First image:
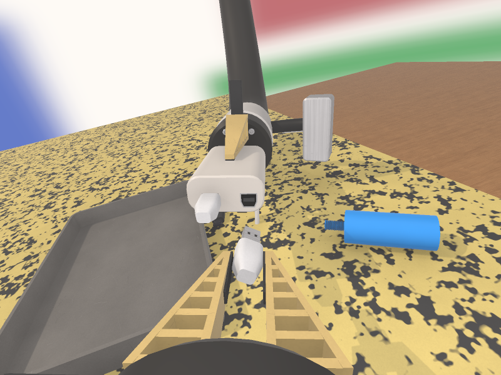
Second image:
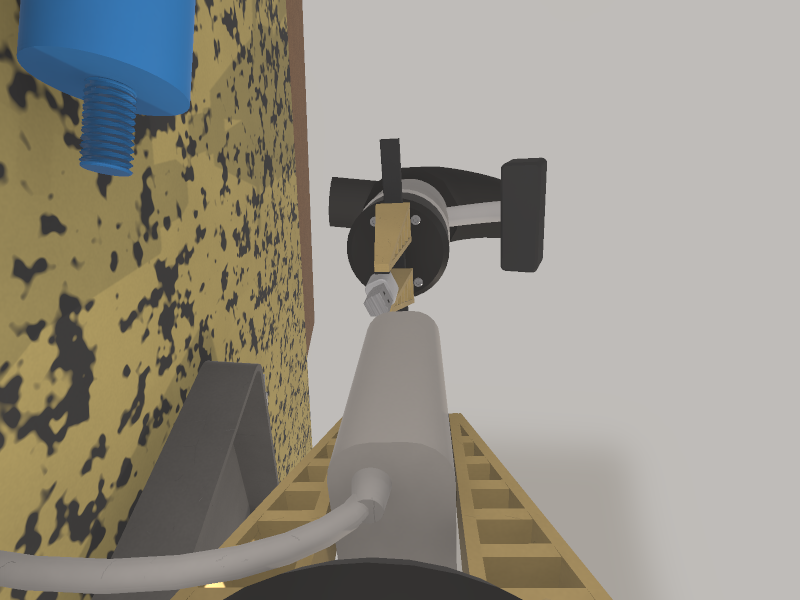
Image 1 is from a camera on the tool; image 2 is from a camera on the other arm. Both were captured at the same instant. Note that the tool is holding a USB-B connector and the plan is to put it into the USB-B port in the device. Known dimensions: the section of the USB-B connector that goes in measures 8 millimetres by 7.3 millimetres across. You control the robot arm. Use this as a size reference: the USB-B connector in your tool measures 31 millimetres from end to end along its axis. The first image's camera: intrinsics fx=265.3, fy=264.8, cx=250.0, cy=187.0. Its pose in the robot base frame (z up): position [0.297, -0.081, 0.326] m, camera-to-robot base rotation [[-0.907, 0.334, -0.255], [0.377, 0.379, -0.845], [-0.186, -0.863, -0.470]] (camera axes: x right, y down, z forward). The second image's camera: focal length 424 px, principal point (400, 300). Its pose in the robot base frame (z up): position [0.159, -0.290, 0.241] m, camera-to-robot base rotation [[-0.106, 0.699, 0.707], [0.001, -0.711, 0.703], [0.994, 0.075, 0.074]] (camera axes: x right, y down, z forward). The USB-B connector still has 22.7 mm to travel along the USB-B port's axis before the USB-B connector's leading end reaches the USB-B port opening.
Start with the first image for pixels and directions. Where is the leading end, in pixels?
(250, 234)
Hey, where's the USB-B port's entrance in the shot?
(248, 200)
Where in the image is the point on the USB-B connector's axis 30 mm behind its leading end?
(246, 274)
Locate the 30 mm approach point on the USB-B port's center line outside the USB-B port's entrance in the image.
(244, 229)
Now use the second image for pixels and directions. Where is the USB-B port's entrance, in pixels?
(392, 336)
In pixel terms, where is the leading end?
(375, 306)
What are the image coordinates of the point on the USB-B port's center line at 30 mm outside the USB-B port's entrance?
(396, 303)
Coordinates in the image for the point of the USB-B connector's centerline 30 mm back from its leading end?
(385, 280)
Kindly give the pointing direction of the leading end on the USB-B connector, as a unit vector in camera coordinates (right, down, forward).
[-0.09, 0.36, -0.93]
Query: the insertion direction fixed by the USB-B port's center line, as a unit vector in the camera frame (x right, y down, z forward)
[-0.04, 0.34, -0.94]
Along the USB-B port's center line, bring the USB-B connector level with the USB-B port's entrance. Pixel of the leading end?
(368, 332)
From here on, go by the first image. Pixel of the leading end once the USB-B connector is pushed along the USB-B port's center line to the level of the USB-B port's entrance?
(252, 211)
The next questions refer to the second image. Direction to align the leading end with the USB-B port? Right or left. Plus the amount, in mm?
Right, 8 mm
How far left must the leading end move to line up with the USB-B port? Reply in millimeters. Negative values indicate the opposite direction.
-8
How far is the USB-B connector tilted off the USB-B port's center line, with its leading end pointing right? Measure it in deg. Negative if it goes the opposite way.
-2.4
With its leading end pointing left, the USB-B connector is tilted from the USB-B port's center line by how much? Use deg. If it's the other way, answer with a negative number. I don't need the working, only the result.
2.4
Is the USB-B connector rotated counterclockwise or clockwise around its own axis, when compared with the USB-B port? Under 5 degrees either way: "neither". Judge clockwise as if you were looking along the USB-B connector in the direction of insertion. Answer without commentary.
Clockwise
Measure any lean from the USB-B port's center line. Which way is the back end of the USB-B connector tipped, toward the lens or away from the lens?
Toward the lens
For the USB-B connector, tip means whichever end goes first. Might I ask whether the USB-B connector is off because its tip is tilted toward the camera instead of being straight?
No
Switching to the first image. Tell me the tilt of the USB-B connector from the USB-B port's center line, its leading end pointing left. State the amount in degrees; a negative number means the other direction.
0.7
